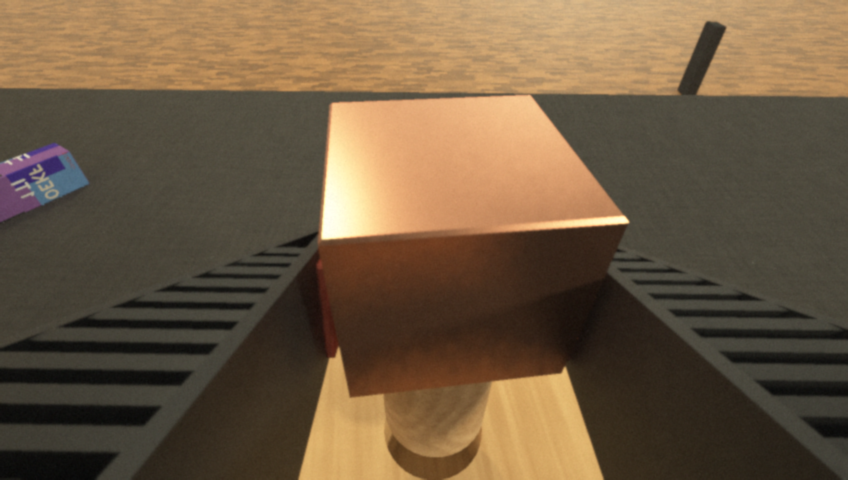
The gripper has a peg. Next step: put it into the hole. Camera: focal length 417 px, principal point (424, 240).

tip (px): (434, 405)
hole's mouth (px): (432, 427)
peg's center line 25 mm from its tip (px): (438, 349)
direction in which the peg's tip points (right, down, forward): [-0.02, 0.74, 0.67]
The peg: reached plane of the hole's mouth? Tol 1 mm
no
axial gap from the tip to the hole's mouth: 14.9 mm
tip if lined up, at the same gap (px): (434, 401)
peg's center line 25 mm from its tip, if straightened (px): (437, 349)
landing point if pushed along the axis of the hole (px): (433, 430)
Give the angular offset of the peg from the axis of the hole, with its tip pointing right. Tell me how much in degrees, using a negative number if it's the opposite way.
0
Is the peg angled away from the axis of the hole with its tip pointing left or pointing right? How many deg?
0 degrees
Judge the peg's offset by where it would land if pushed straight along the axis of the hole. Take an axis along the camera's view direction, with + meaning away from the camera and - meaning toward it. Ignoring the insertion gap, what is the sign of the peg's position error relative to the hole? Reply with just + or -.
-
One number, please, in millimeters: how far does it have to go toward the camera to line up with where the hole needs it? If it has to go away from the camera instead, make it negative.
-1.0 mm
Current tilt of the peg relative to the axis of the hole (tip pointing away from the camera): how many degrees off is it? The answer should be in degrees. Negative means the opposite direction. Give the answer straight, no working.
0
